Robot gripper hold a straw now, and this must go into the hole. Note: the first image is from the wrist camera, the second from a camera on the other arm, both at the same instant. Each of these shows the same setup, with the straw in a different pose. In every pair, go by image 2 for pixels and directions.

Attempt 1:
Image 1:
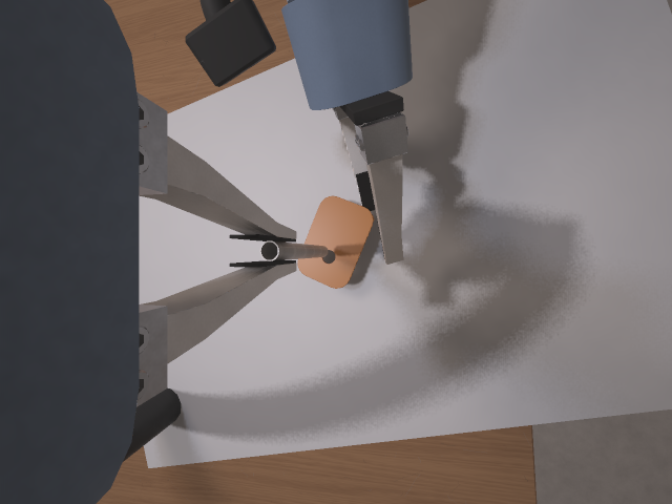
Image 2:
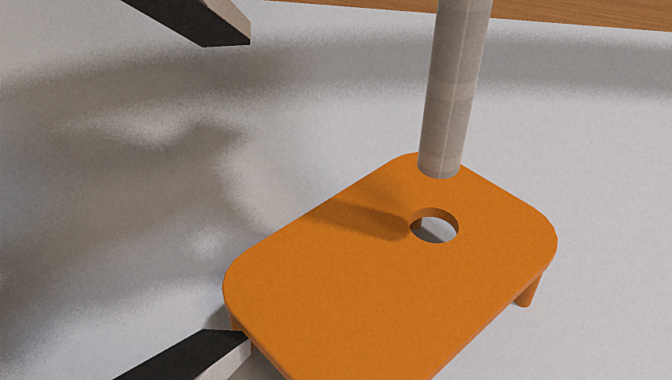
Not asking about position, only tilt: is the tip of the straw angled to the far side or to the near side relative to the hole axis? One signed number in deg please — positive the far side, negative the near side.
0
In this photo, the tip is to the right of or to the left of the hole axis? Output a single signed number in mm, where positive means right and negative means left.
-1
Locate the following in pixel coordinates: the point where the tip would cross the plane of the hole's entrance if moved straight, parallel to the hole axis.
x=426, y=237
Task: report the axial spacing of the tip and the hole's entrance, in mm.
24 mm

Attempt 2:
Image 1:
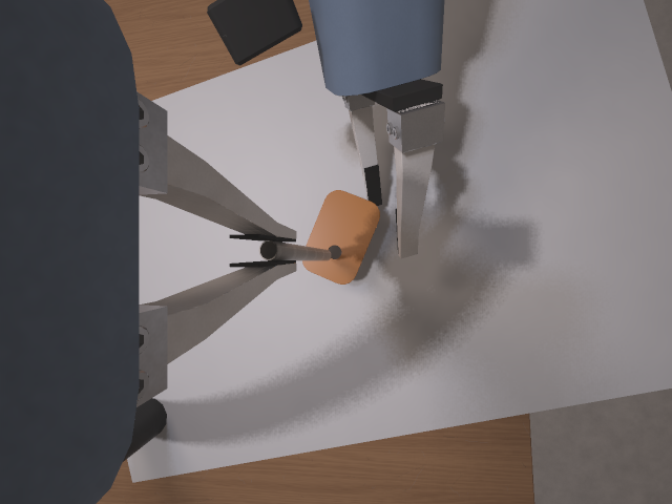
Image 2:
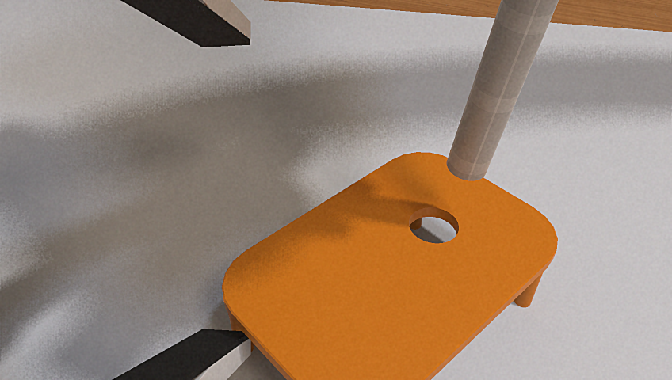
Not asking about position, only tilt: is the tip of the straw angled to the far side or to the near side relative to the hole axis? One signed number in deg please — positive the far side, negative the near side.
3
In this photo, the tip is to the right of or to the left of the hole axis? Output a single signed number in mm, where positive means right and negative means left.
5
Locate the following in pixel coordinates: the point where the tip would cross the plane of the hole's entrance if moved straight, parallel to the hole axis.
x=454, y=223
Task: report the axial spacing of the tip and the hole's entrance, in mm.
20 mm
